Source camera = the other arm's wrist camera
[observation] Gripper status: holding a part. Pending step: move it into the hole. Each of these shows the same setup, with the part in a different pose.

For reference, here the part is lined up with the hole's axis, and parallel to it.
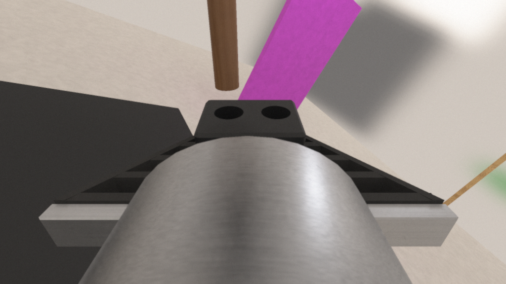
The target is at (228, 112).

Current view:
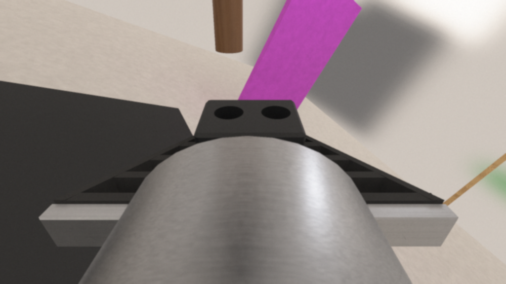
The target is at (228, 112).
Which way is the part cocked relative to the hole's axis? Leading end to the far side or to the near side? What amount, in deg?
0°

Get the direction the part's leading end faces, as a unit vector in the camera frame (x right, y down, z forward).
[-0.02, 0.83, 0.56]

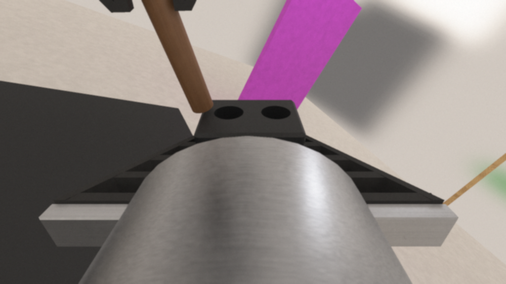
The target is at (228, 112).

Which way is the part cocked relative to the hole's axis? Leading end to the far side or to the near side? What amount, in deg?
7° to the far side

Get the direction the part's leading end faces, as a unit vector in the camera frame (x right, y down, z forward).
[0.20, 0.71, 0.67]

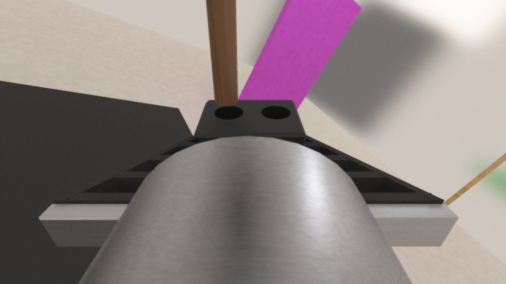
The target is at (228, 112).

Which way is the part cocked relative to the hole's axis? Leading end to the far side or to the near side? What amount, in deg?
4° to the far side

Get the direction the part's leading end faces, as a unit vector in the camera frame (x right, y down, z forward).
[-0.02, 0.79, 0.62]
